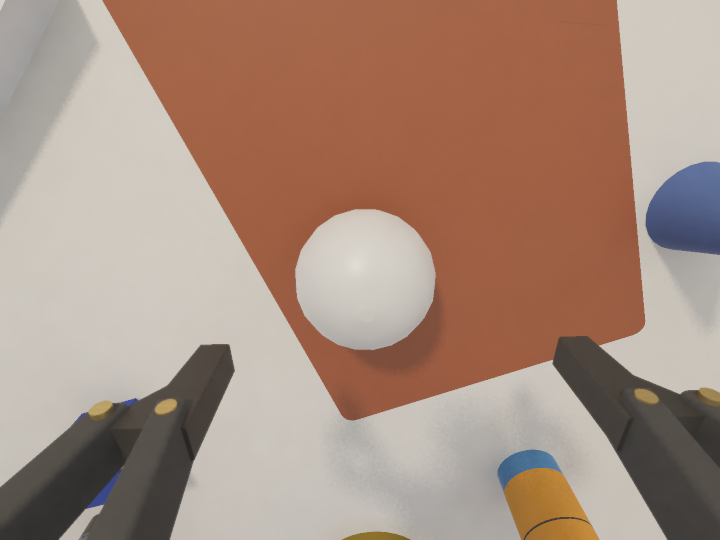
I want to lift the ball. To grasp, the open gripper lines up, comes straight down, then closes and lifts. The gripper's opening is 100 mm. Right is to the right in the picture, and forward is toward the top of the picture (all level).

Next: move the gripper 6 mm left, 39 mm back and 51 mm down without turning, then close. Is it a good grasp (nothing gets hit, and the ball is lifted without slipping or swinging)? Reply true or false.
false

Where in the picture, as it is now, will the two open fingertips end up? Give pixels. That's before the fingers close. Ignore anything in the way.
(264, 356) and (471, 351)

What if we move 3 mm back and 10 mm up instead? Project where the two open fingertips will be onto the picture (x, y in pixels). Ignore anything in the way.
(223, 388) and (569, 381)

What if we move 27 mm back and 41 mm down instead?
(269, 349) and (495, 344)

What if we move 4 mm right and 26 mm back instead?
(256, 421) and (550, 414)

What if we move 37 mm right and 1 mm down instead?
(350, 354) and (668, 347)

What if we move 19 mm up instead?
(209, 405) and (591, 397)

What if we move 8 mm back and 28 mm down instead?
(258, 327) and (515, 321)

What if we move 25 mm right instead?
(312, 357) and (634, 350)
